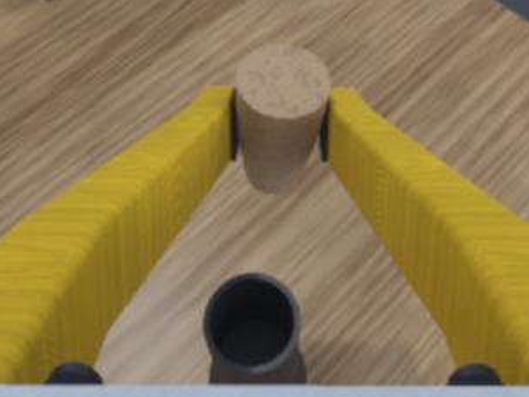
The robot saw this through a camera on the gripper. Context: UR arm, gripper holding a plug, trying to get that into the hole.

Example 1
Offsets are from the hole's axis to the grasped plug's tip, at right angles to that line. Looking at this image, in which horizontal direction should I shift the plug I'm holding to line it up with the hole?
To the left.
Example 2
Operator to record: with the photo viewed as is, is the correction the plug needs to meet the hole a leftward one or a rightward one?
Leftward
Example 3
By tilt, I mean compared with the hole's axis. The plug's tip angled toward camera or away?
toward
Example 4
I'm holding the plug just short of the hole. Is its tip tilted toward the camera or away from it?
Toward the camera.
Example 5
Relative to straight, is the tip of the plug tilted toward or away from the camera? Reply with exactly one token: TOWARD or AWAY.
TOWARD
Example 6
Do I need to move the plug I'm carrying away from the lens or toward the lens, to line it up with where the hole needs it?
I need to move it toward the lens.
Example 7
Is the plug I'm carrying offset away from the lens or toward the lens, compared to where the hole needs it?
It's offset away from the lens.
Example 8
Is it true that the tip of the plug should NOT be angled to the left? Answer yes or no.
yes
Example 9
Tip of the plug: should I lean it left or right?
Right.
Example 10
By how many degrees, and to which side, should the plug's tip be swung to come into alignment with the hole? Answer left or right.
4 degrees, right
